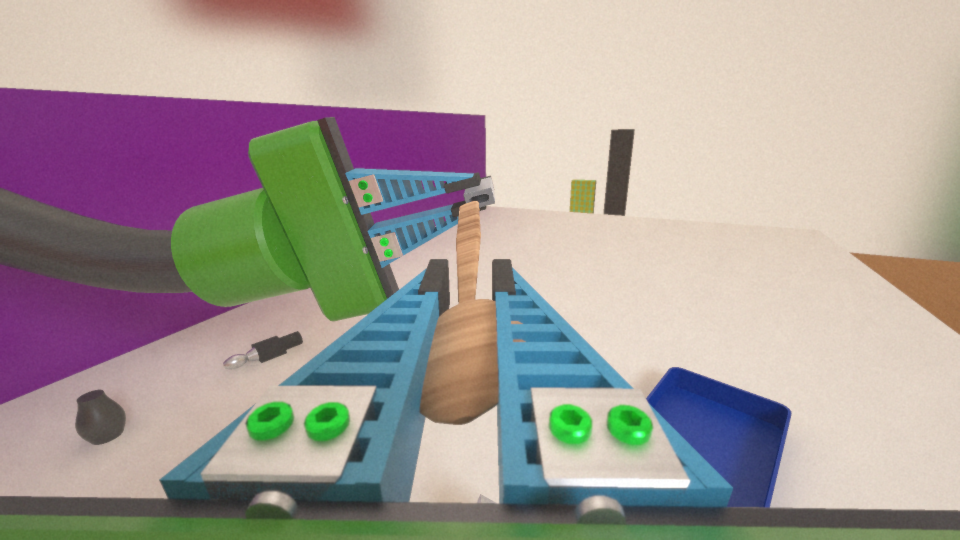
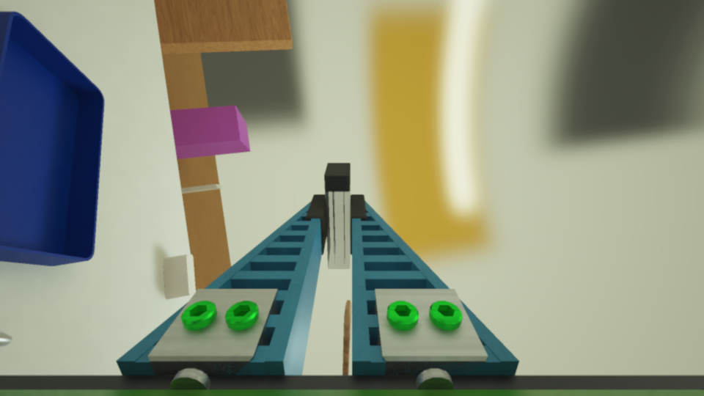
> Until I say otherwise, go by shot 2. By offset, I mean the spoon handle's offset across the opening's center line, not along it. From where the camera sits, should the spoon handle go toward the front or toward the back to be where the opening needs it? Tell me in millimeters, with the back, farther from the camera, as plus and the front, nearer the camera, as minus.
+4.1 mm
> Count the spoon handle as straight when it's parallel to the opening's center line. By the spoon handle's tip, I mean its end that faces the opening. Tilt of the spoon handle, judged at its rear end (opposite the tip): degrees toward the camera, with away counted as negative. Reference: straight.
-1.9°
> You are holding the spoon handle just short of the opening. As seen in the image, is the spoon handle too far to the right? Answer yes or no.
Yes
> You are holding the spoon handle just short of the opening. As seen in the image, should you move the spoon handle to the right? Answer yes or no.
No
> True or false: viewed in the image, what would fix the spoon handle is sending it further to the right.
False
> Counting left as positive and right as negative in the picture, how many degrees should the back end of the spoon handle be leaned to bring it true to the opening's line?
-1.7°
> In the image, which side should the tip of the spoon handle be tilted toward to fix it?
Left
